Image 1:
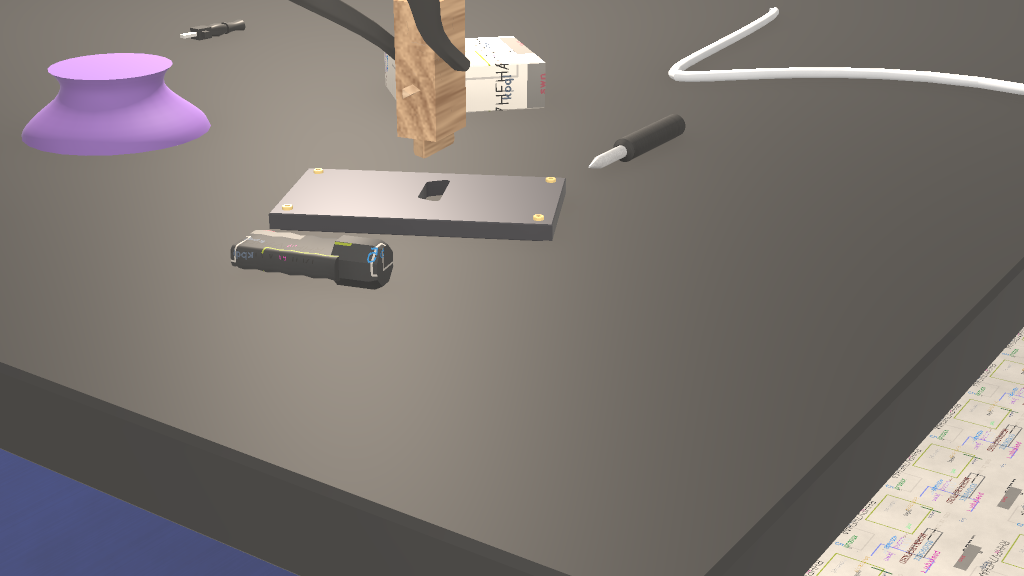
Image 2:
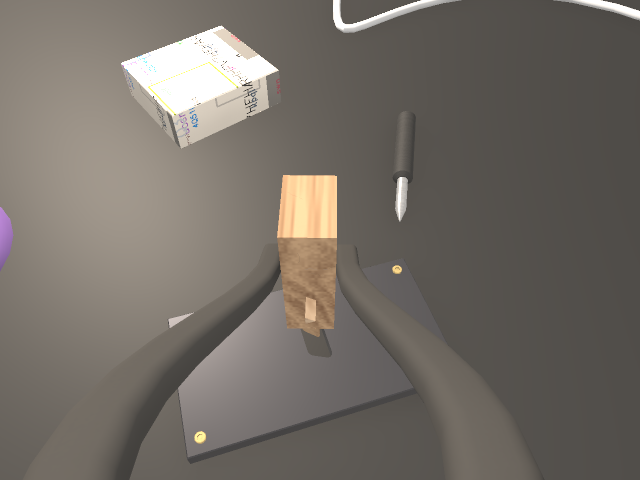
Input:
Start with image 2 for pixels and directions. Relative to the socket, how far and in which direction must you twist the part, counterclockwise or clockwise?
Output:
Twist it 18° counterclockwise.
